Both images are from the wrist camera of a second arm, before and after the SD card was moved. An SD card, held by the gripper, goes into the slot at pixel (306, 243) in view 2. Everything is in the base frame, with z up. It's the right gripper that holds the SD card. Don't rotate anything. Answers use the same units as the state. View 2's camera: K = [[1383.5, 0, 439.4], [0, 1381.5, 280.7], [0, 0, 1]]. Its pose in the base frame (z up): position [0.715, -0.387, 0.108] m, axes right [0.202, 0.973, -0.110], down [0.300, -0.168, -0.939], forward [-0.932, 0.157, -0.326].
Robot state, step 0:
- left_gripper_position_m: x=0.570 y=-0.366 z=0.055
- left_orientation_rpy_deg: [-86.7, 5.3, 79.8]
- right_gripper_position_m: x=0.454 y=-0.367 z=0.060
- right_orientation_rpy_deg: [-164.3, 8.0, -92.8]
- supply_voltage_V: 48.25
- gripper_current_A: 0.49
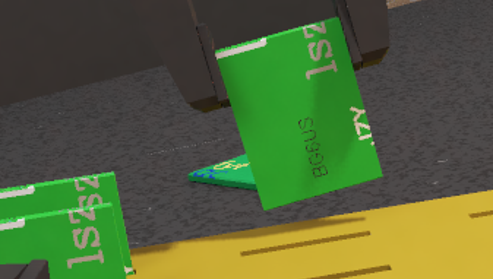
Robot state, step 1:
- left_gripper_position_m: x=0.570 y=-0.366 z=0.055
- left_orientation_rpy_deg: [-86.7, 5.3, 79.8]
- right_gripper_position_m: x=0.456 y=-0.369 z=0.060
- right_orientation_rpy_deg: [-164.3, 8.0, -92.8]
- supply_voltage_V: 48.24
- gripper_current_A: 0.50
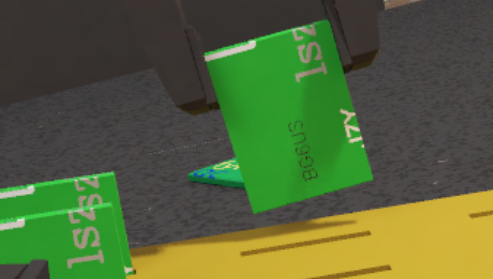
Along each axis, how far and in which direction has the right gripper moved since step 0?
x=0.002 y=-0.002 z=0.000
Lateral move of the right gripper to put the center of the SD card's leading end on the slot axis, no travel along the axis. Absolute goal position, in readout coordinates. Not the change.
x=0.464 y=-0.372 z=0.060
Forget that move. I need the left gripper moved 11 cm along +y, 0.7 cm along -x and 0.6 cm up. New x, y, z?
x=0.563 y=-0.256 z=0.061
